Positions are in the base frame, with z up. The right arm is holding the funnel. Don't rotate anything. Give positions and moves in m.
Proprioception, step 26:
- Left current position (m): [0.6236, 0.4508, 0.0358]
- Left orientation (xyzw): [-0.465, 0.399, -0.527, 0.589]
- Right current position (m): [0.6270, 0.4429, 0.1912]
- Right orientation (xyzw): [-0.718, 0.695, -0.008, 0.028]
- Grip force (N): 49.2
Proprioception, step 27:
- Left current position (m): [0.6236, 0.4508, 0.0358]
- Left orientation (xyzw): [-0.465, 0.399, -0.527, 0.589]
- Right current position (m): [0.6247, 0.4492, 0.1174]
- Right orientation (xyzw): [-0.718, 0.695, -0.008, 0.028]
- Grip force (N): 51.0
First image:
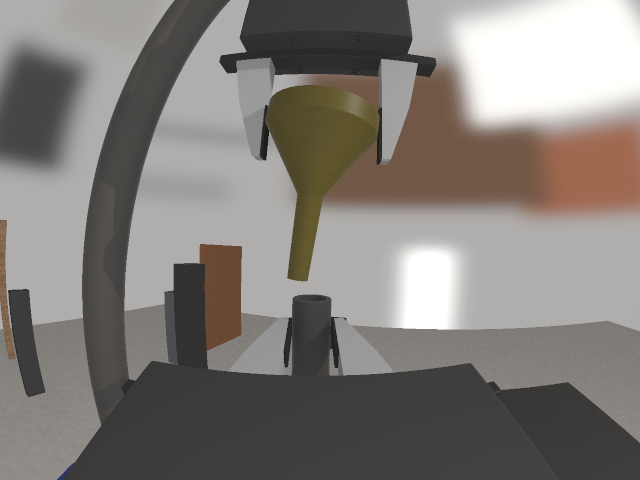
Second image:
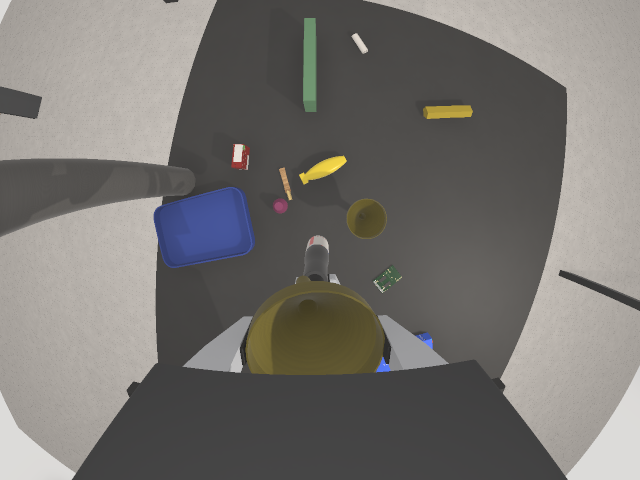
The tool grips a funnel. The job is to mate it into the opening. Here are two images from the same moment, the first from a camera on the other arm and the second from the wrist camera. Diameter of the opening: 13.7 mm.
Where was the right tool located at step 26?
[0.6270, 0.4429, 0.1912]

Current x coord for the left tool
0.6236

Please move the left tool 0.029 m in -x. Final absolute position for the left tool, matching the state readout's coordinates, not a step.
[0.5946, 0.4508, 0.0358]
